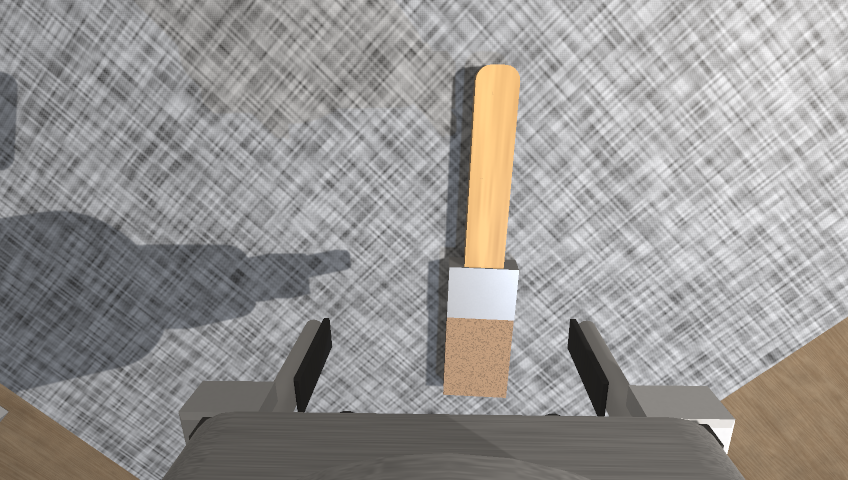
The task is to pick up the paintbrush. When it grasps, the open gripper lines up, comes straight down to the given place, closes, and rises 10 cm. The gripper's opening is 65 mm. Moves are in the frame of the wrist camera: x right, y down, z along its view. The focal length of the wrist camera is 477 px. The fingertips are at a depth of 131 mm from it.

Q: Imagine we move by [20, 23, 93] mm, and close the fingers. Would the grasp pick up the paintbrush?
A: No.
